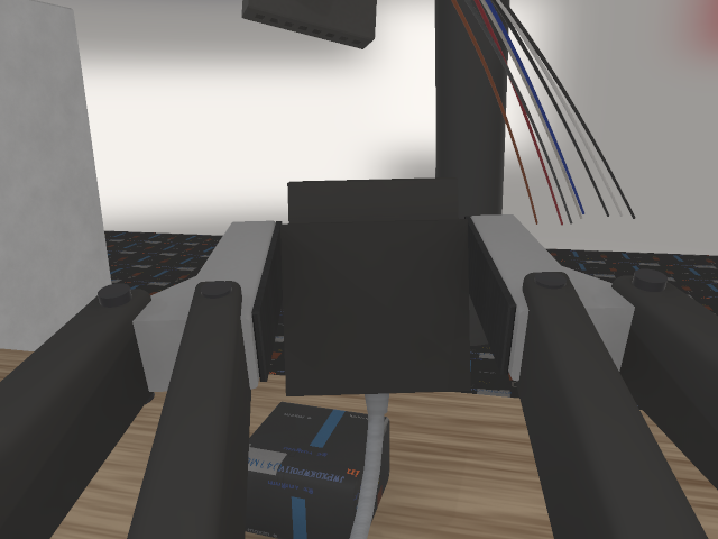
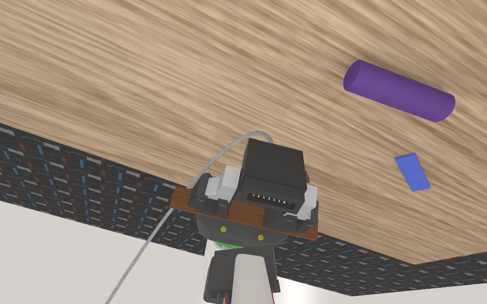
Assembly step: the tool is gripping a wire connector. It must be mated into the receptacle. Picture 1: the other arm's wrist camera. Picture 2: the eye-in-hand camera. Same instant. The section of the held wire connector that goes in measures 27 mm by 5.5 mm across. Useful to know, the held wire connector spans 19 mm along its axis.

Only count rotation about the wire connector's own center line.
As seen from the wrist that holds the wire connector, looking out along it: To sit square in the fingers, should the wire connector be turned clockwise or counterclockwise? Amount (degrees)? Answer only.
Clockwise, 24°
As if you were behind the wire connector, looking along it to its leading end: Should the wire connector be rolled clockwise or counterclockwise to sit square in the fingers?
Clockwise
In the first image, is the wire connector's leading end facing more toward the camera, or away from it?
Toward
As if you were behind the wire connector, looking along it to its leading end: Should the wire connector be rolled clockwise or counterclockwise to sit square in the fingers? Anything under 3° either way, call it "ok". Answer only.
Clockwise
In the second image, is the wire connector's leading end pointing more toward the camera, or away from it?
Away
